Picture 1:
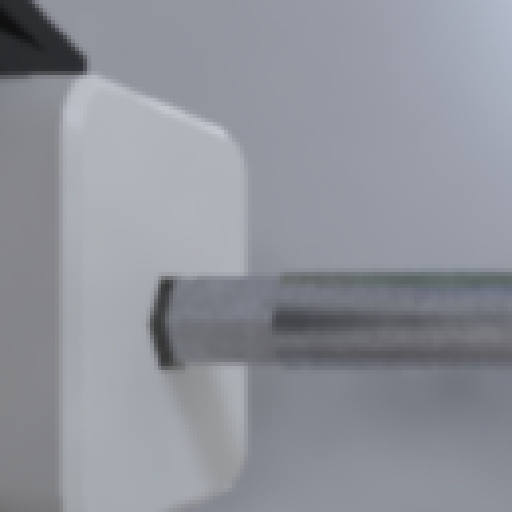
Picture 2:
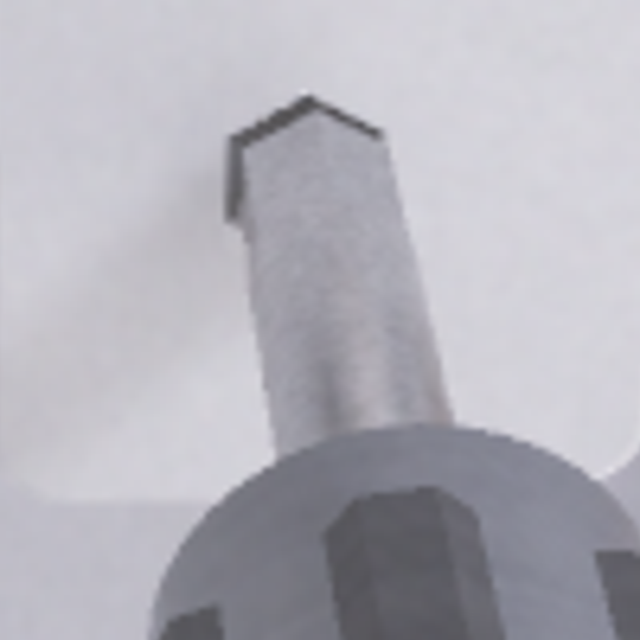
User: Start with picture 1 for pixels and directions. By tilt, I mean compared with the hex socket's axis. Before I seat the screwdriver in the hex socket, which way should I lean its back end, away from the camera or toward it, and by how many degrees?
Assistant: Toward the camera, by 2.5 degrees.

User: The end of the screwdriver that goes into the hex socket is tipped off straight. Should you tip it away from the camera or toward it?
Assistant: away

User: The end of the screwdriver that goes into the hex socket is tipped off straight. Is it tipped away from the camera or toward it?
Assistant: toward
